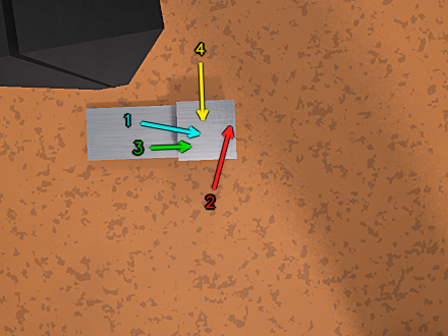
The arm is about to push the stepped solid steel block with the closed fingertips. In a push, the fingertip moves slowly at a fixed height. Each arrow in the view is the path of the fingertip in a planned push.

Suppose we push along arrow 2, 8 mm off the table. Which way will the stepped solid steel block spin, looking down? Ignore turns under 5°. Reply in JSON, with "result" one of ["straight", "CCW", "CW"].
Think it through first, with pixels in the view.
The push goes from [214, 188] to [230, 127].
In the view, it goes mostly up.
The center of mass is at [181, 130].
The push's line passes right of the center of mass.
Pushing up, right of the center of mass, turns it counterclockwise.
Answer: {"result": "CCW"}
